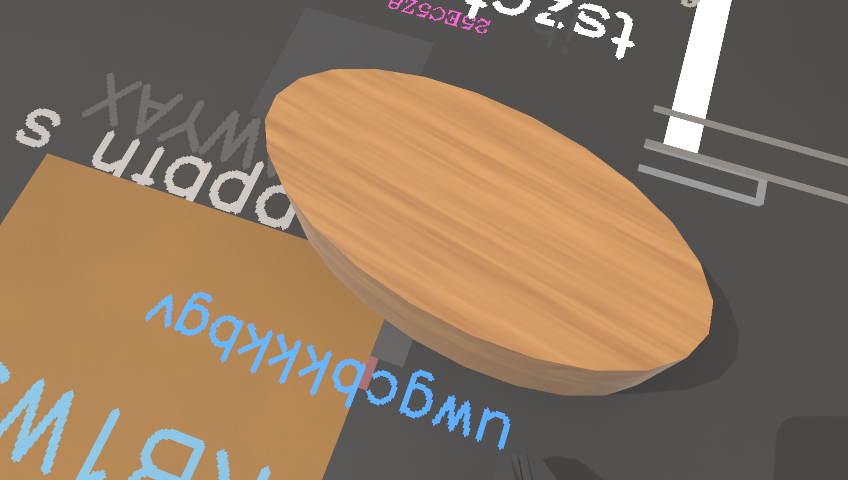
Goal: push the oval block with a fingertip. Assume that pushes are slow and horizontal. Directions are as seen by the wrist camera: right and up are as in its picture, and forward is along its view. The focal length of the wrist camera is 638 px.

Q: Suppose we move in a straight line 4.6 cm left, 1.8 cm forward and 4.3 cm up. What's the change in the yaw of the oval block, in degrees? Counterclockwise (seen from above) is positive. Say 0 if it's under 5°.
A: 0

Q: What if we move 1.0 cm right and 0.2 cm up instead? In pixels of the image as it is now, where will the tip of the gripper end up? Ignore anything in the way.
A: (566, 470)

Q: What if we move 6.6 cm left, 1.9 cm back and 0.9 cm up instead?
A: (133, 469)
